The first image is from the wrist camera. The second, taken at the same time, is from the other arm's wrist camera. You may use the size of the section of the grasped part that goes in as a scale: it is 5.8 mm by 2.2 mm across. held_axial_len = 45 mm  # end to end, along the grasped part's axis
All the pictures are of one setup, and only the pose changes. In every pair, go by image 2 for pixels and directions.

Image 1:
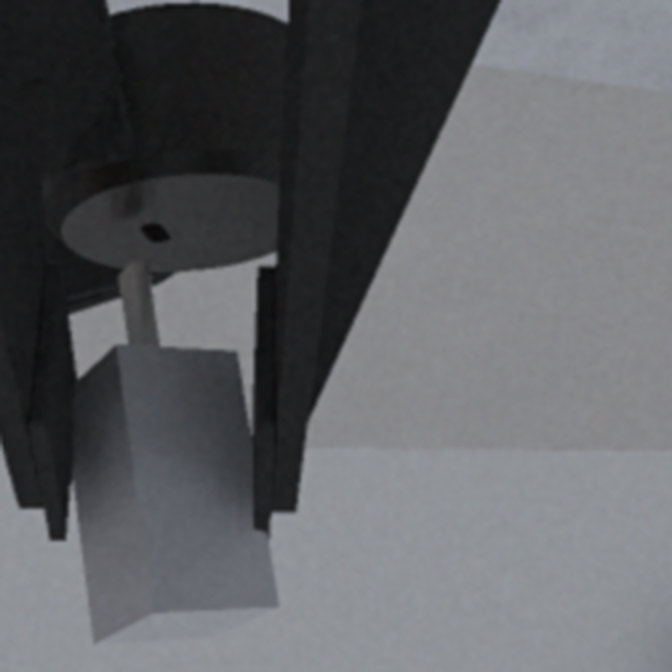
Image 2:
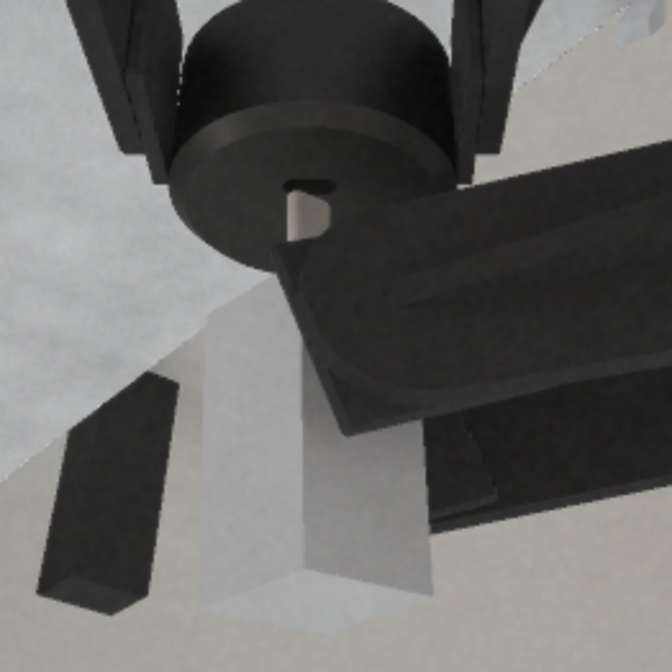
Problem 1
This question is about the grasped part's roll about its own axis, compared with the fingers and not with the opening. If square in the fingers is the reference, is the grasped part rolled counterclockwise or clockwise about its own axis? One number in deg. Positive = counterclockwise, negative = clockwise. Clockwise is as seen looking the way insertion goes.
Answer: -28.9

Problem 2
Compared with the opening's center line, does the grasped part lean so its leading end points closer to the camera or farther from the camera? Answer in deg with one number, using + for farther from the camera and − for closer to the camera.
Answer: -5.0

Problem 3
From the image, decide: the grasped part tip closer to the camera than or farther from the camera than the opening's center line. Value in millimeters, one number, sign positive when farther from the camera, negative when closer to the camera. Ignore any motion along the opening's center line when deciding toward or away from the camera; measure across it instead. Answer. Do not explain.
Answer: -3

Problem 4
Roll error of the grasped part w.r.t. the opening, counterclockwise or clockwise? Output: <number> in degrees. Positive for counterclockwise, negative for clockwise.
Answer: -42.0

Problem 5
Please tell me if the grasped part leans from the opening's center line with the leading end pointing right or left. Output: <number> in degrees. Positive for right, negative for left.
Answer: -2.8

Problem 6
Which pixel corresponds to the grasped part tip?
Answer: (308, 200)

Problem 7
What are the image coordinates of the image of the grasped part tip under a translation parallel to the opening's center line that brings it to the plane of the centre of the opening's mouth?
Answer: (309, 170)

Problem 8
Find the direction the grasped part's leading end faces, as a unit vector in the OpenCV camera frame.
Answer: [-0.04, -0.81, 0.58]

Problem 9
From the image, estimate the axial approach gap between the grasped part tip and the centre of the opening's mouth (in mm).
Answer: 4 mm

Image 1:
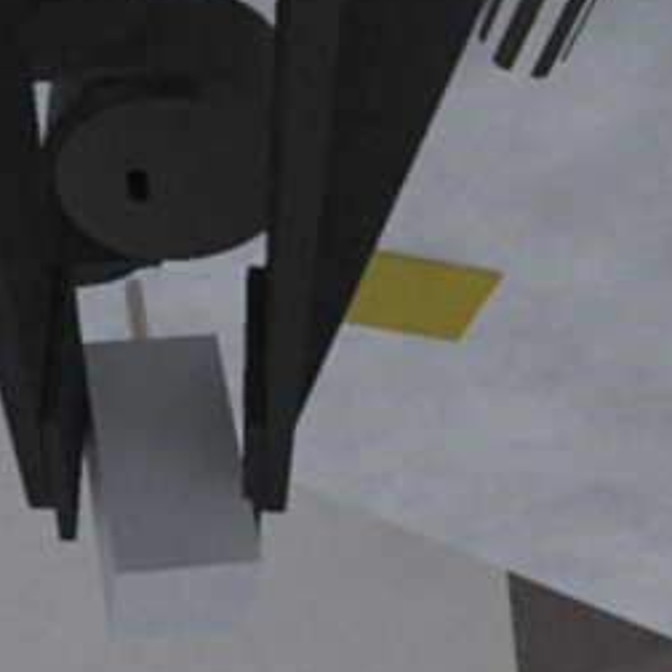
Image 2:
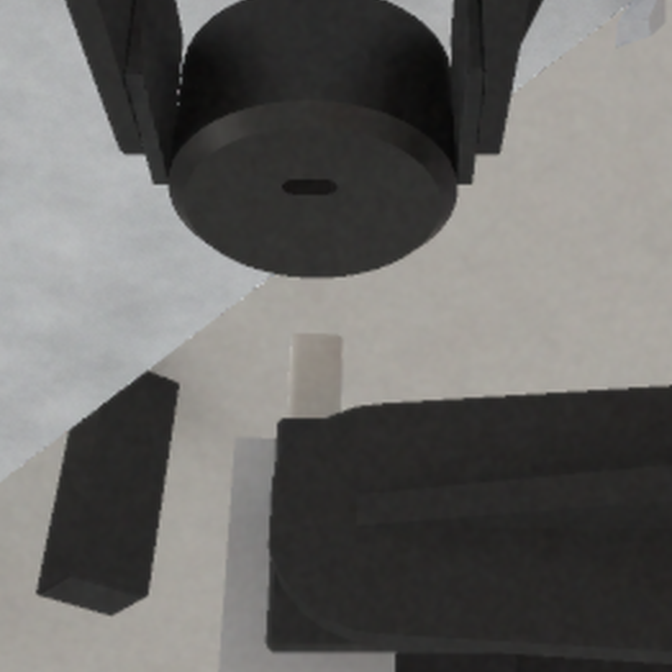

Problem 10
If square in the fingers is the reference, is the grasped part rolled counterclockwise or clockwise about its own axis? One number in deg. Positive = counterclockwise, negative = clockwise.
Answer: -5.6

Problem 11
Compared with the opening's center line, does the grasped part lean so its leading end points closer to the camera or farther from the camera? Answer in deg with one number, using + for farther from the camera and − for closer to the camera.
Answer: -10.1

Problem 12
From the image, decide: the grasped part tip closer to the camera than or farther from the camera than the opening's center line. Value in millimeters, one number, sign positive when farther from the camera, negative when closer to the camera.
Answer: 0

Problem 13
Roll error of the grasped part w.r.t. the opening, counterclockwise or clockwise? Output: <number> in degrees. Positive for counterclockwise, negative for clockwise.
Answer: -5.6

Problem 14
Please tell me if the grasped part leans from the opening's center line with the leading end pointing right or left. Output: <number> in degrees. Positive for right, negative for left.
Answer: 0.4

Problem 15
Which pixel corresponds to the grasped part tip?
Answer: (317, 336)

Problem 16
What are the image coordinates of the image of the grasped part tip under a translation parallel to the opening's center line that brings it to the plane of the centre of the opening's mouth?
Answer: (322, 188)

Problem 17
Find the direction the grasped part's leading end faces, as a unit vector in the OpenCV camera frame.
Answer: [0.02, -0.86, 0.51]

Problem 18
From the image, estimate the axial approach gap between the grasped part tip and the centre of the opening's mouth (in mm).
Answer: 20 mm

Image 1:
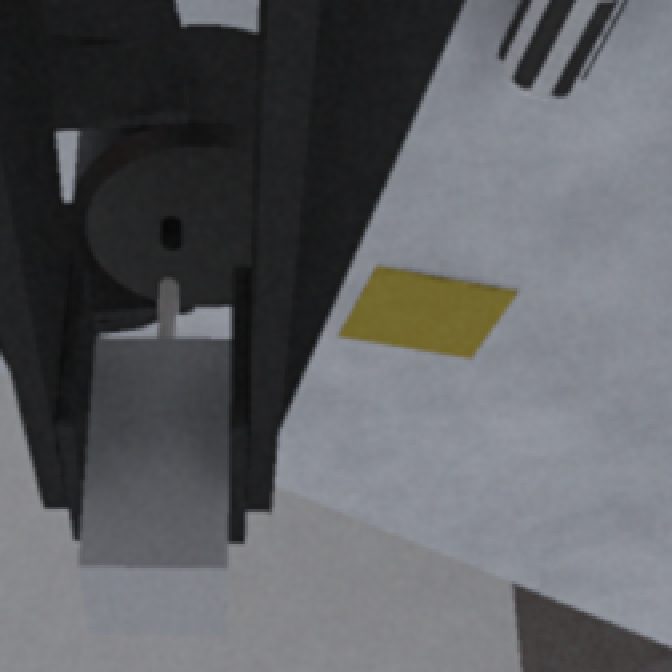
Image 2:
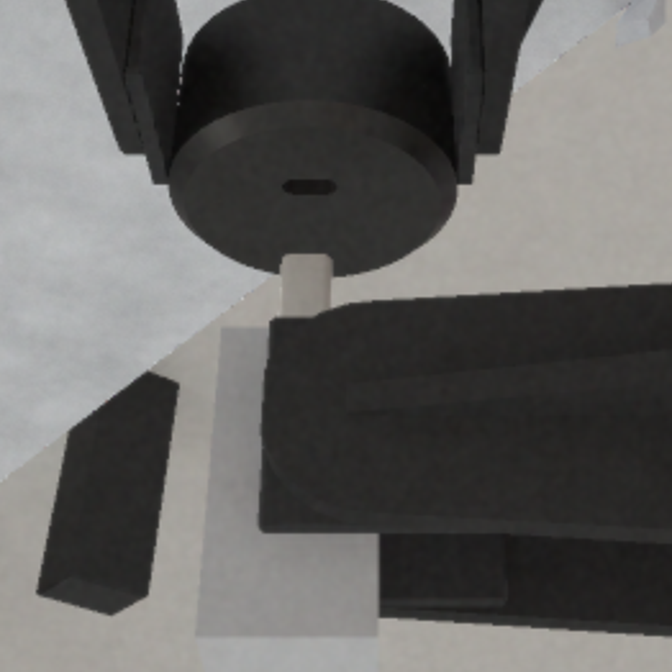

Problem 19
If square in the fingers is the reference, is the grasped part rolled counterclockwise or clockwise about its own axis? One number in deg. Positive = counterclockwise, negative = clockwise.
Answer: 0.0

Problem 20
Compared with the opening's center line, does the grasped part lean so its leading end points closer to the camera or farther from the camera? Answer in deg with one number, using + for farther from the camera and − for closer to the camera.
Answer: 0.0

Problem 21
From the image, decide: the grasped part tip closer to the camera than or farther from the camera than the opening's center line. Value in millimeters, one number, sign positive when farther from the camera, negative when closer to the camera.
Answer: 0

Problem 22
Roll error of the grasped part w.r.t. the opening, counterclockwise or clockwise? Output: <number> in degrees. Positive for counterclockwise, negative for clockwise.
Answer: 0.0

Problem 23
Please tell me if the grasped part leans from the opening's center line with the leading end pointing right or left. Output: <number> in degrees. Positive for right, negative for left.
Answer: 0.0

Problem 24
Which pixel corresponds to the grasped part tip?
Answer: (307, 259)

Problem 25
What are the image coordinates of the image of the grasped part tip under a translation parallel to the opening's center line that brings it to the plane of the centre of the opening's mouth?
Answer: (309, 187)

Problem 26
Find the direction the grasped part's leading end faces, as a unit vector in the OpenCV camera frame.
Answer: [0.00, -0.76, 0.65]

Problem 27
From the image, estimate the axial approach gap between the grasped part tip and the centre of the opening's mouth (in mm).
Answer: 10 mm

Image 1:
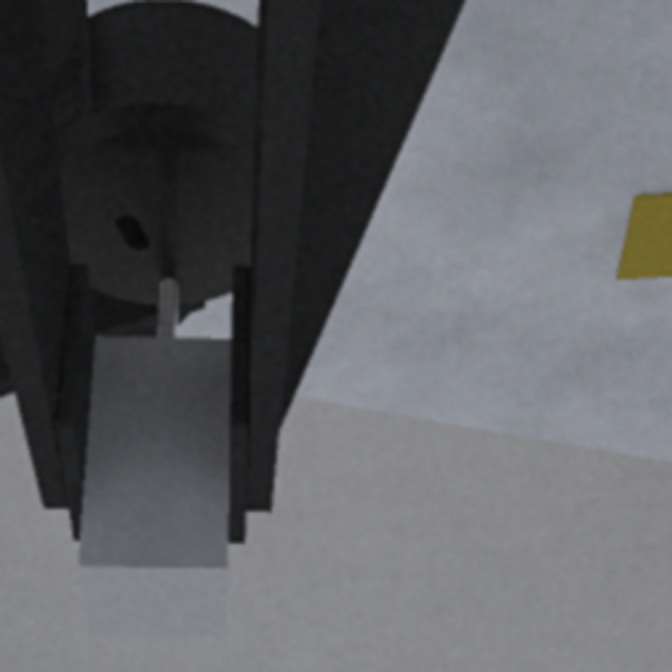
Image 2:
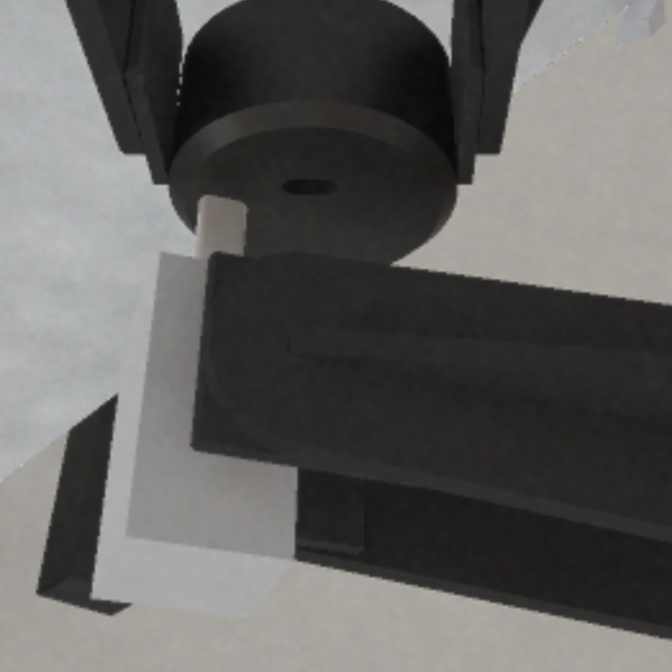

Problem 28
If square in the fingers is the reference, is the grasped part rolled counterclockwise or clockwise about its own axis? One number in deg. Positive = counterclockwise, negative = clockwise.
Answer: 0.0

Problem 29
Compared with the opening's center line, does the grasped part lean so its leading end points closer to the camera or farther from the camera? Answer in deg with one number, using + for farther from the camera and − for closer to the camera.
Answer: 0.0

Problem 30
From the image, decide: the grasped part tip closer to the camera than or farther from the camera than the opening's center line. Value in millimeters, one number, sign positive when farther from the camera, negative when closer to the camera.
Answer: 2

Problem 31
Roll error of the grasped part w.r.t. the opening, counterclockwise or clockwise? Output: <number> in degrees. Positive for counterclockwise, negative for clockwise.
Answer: -20.2

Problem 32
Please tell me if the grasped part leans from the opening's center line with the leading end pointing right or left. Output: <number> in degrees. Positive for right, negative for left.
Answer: 0.0

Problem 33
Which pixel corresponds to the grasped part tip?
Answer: (223, 203)

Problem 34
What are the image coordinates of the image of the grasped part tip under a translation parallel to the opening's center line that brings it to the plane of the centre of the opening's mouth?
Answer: (224, 191)

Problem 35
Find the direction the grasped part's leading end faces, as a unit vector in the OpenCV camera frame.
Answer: [0.00, -0.76, 0.65]

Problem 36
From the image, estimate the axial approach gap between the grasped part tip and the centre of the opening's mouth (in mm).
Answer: 2 mm
